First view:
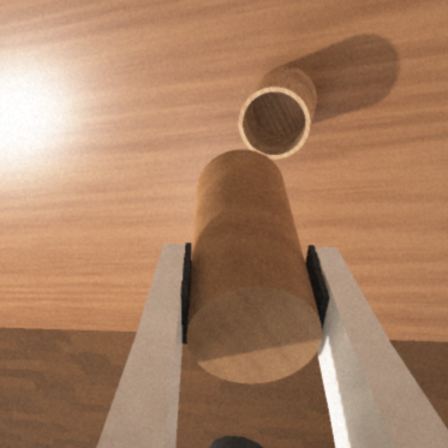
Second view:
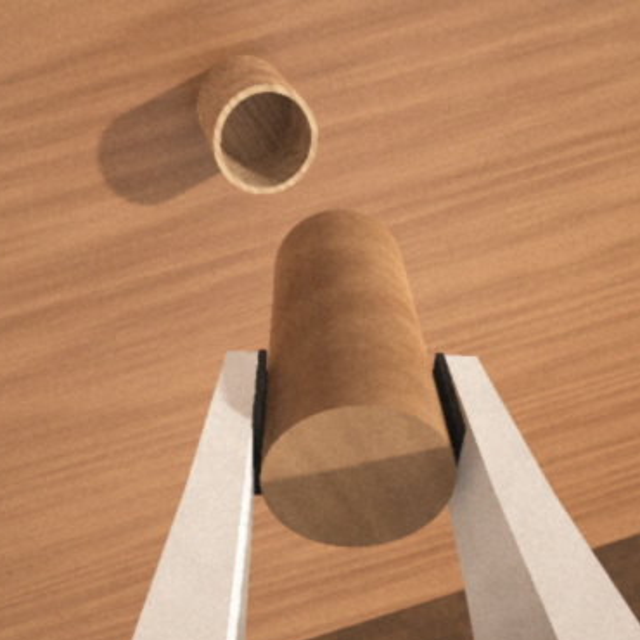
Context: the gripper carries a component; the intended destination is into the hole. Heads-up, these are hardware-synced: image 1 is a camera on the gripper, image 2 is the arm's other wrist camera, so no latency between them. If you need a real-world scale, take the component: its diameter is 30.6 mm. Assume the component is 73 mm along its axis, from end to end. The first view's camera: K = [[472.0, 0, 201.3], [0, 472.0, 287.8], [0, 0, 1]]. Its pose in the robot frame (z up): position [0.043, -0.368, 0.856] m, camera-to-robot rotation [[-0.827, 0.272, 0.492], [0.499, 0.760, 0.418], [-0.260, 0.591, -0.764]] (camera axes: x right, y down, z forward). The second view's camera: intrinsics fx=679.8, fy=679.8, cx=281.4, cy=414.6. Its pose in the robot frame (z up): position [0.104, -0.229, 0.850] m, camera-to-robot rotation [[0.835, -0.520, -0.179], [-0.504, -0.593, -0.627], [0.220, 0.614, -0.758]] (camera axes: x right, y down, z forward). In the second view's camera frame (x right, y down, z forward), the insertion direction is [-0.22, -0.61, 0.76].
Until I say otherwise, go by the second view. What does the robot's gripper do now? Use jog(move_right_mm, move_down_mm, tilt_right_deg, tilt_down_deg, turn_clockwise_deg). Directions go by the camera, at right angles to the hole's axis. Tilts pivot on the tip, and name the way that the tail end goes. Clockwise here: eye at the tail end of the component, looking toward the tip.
jog(0.2, -4.5, 14, 1, 0)
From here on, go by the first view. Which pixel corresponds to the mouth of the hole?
(273, 124)
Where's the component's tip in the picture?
(240, 191)
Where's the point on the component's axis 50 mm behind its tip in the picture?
(248, 278)
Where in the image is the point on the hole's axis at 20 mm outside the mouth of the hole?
(267, 138)
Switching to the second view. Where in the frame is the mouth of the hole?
(266, 141)
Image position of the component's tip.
(337, 271)
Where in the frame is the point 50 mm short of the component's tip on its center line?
(349, 395)
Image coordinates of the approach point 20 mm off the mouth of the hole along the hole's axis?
(279, 161)
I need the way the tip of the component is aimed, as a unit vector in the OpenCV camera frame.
[0.02, -0.62, 0.78]
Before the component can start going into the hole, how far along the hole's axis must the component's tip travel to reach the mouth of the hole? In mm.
85 mm
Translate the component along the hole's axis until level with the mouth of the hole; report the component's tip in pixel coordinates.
(265, 155)
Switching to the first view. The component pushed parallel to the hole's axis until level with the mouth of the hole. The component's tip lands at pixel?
(274, 115)
